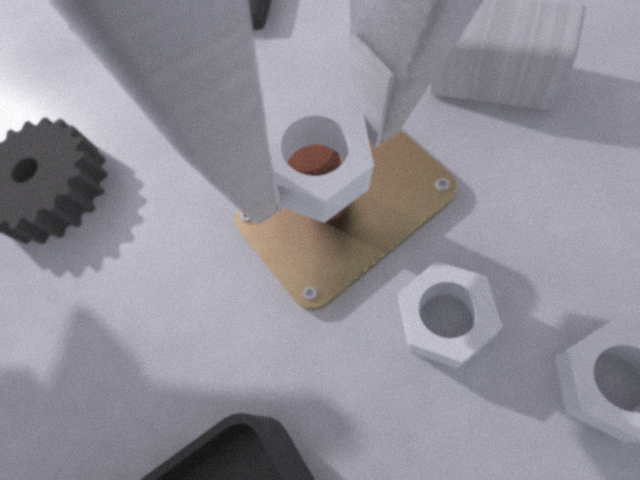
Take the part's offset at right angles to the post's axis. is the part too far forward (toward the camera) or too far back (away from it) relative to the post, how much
too far forward, 12.2 mm

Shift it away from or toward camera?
Away

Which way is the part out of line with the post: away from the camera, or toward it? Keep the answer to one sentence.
It is out of line toward the camera.

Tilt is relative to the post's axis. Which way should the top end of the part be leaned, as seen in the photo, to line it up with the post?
Left

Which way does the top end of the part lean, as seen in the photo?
Right

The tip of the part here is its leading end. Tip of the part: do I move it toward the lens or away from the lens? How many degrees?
Toward the lens, 8°
